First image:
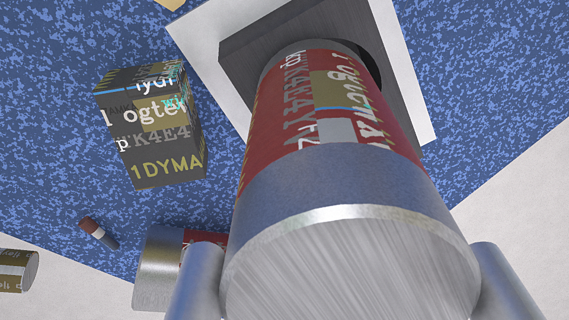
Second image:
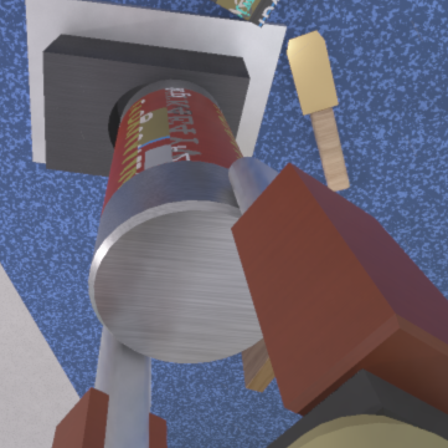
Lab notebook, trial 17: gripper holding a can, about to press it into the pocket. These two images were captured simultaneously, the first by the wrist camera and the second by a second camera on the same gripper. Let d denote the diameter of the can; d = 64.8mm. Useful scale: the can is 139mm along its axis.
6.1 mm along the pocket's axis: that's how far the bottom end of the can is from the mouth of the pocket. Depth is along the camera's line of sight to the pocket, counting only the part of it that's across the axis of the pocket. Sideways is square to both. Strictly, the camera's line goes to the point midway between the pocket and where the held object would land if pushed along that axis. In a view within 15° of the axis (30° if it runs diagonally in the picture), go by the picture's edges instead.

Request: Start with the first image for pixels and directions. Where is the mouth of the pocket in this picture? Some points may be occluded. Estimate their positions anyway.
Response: (326, 96)

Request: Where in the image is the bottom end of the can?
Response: (314, 95)

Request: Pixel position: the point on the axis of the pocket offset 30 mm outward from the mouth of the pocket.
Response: (339, 118)

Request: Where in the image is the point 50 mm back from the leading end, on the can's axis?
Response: (320, 137)

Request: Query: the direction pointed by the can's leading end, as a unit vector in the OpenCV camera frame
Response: [0.00, -0.52, 0.85]

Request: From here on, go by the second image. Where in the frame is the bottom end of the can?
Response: (171, 129)

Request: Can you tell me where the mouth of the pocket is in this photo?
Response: (160, 131)

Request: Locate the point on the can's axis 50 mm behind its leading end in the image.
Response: (176, 165)

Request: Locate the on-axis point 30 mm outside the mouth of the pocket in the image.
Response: (156, 156)

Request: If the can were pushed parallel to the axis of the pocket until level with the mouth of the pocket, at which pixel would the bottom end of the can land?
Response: (172, 124)

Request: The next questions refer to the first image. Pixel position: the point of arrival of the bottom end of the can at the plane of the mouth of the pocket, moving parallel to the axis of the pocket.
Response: (311, 91)

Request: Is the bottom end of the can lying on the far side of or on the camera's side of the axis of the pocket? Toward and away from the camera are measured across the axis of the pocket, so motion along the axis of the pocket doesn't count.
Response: camera's side

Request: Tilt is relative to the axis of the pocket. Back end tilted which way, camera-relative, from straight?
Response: Toward the camera.

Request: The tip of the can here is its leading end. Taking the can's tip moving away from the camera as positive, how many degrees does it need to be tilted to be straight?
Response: -4°
